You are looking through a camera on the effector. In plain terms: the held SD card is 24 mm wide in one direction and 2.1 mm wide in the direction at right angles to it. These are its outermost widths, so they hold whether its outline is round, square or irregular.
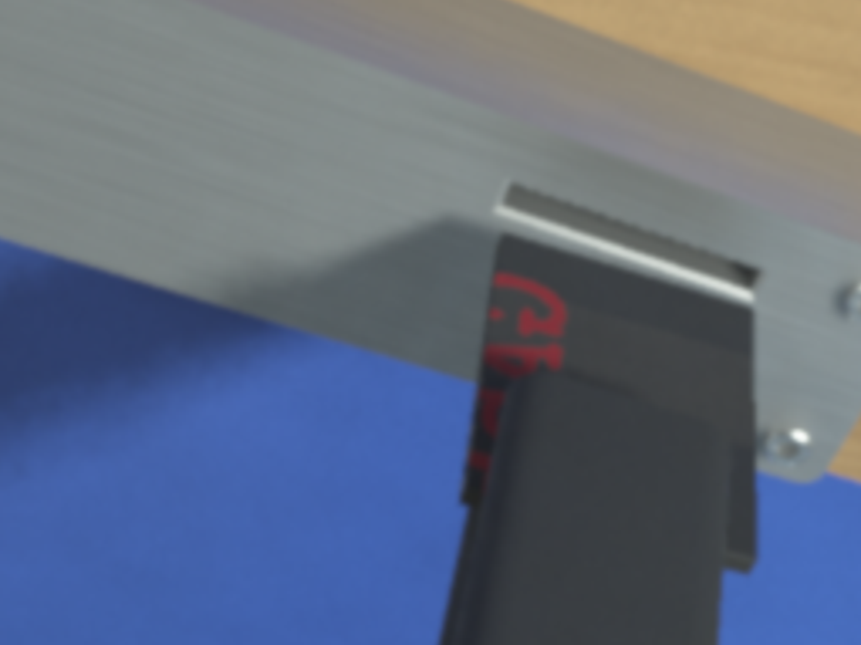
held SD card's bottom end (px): (628, 277)
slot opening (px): (633, 242)
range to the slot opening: 16.2 cm
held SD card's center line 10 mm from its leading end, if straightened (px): (617, 348)
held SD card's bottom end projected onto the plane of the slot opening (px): (632, 242)
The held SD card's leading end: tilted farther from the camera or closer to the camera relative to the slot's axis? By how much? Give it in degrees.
0.3° closer
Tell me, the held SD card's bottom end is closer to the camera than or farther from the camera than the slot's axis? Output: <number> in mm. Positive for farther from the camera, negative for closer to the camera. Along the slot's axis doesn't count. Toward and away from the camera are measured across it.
0.0
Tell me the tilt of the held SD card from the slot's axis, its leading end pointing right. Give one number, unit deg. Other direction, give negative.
-2.9
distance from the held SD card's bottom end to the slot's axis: 0.0 mm
